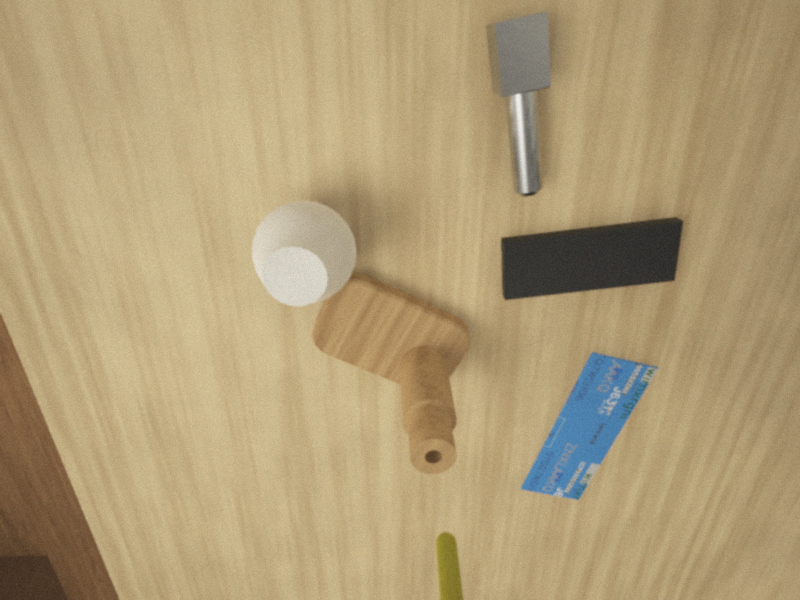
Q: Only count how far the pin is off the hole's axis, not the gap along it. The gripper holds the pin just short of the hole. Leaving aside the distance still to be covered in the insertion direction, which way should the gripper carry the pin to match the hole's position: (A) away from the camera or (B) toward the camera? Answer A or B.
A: A
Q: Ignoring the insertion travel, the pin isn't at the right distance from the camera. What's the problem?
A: It's too close to the camera.
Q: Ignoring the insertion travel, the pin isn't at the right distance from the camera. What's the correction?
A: Move it farther from the camera.
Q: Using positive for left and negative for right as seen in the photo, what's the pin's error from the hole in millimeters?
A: -0.8 mm
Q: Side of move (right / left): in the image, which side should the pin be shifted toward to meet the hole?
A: Left
